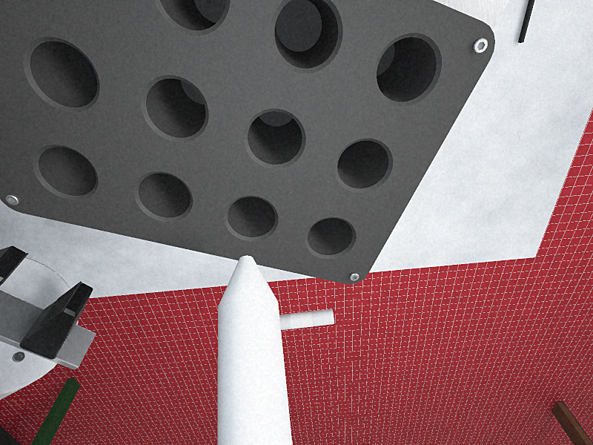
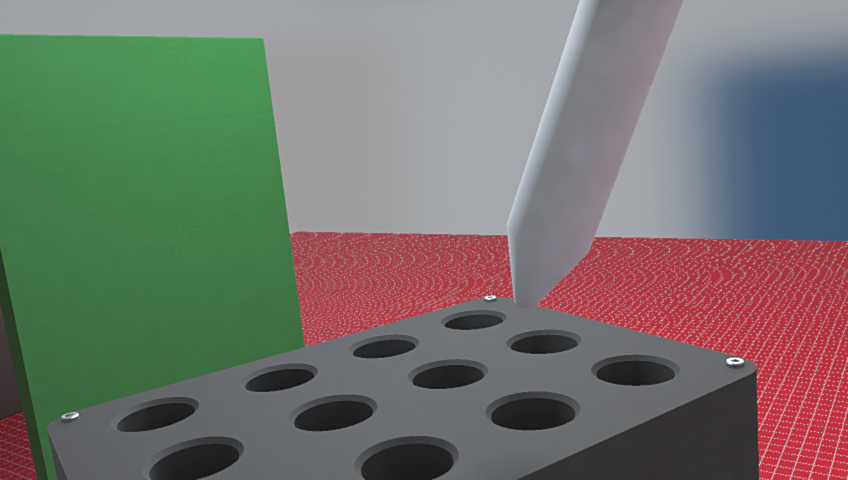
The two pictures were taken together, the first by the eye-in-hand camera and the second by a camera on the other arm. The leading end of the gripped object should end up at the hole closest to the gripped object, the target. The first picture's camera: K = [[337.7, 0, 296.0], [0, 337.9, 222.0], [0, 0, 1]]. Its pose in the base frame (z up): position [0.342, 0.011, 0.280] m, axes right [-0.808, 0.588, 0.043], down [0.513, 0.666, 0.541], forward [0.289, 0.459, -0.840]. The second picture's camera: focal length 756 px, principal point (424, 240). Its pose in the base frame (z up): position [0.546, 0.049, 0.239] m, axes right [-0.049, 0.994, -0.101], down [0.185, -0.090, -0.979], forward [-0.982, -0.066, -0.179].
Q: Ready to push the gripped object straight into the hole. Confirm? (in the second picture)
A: No. Tilt the gripped object's tail end 22° to the left and 8° away from the viewer, pivoting on its tip. Then slide it straight in.
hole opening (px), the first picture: (251, 219)
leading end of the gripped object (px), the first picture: (246, 259)
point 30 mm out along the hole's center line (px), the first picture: (244, 272)
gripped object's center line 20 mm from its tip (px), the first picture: (249, 320)
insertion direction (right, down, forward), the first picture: [-0.04, -0.54, 0.84]
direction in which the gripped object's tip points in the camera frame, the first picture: [-0.13, -0.82, 0.56]
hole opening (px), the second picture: (532, 409)
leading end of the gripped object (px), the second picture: (524, 304)
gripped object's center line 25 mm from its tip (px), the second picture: (562, 194)
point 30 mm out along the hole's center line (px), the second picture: (521, 274)
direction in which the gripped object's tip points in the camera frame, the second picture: [-0.26, 0.90, 0.34]
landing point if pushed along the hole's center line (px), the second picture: (532, 409)
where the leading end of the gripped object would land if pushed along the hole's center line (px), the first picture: (251, 219)
